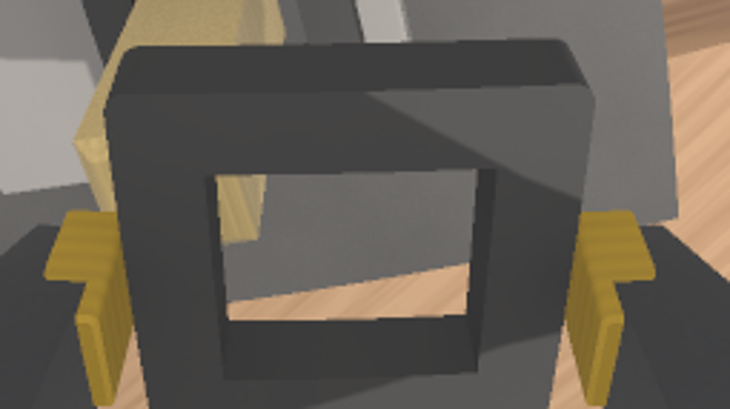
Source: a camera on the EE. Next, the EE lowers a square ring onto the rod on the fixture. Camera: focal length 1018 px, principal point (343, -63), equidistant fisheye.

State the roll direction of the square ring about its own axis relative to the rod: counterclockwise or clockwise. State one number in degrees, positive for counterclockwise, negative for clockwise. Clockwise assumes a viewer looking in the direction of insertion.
-12

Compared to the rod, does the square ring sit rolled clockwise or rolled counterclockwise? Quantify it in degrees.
clockwise, 12°

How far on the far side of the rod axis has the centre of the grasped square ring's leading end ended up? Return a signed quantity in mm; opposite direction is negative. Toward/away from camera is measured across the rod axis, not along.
-7.9

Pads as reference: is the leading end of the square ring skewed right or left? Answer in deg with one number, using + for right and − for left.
-2

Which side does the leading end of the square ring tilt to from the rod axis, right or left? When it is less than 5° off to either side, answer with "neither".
neither

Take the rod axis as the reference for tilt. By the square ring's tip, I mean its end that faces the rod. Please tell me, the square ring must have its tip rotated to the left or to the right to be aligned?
To the right.
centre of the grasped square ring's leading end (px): (347, 226)
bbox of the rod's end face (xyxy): [90, 145, 235, 254]
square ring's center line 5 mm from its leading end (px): (349, 257)
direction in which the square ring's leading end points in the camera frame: [-0.04, -0.36, 0.93]
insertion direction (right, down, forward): [0.01, -0.35, 0.94]
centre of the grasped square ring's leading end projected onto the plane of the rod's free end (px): (347, 170)
